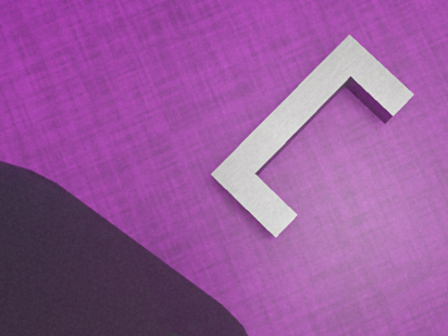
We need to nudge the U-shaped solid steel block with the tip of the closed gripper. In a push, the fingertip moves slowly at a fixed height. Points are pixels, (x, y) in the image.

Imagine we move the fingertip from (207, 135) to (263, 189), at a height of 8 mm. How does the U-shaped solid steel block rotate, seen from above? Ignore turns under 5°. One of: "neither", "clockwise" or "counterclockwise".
counterclockwise
